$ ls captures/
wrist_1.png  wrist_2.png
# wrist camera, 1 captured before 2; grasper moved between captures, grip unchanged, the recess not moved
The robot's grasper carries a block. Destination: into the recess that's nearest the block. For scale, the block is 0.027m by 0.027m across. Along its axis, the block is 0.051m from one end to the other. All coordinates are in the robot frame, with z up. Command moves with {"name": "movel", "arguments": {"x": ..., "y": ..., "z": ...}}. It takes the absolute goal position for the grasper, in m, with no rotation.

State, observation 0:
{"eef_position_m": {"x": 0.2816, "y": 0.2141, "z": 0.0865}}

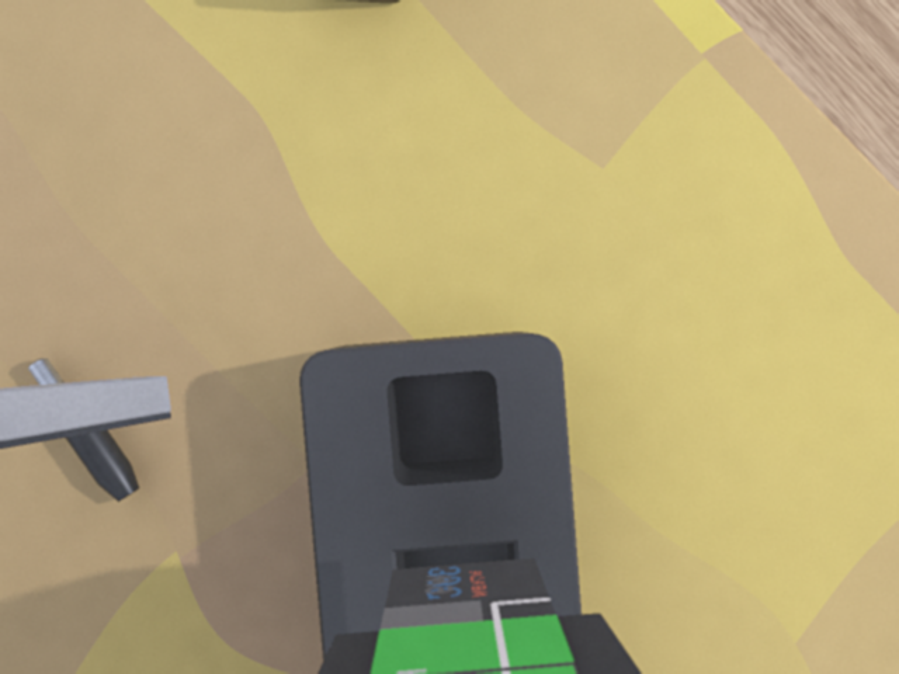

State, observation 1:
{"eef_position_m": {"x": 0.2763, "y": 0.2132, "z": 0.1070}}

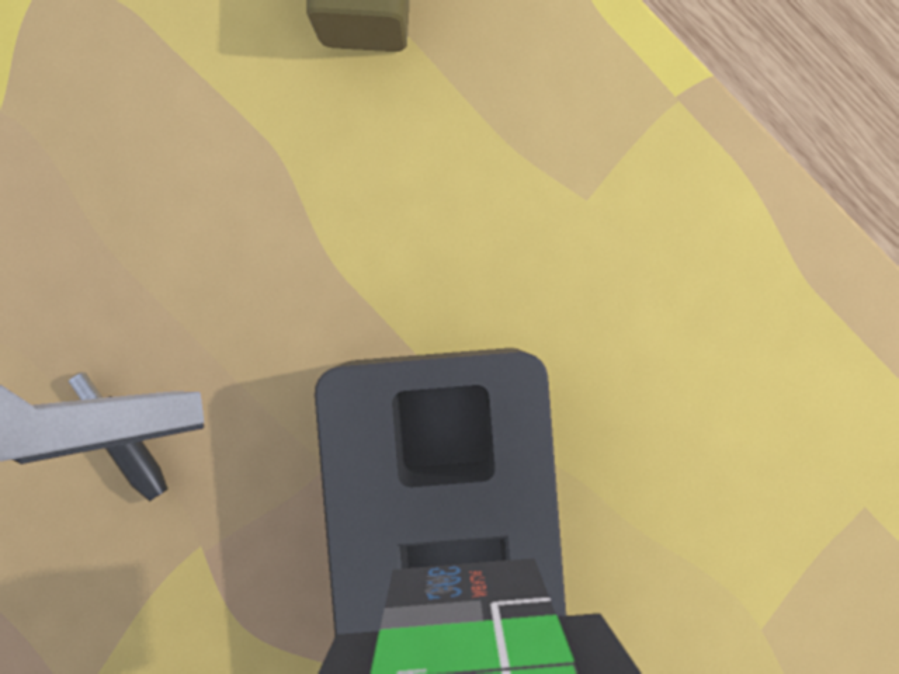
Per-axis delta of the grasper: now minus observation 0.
{"x": -0.0053, "y": -0.0009, "z": 0.0205}

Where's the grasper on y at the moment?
0.2132

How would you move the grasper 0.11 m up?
{"name": "movel", "arguments": {"x": 0.2763, "y": 0.2132, "z": 0.2170}}
